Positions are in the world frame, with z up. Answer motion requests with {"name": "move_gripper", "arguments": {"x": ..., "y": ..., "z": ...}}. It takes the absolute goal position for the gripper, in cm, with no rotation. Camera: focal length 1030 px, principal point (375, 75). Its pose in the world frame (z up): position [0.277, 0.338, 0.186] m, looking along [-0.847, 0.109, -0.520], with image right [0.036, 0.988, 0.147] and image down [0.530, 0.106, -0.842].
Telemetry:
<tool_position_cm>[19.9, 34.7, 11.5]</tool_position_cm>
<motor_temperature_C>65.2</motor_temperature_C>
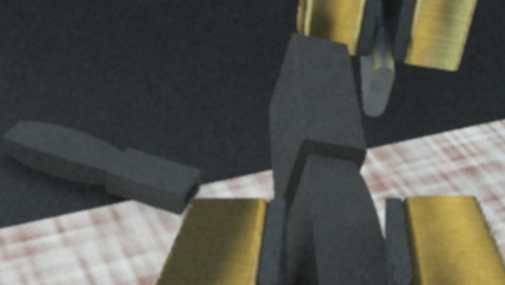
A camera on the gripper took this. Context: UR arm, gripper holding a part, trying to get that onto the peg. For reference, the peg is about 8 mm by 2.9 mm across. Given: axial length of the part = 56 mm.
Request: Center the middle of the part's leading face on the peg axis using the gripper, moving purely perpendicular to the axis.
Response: {"name": "move_gripper", "arguments": {"x": 19.9, "y": 35.7, "z": 11.4}}
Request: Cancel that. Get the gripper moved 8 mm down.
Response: {"name": "move_gripper", "arguments": {"x": 19.9, "y": 34.7, "z": 10.7}}
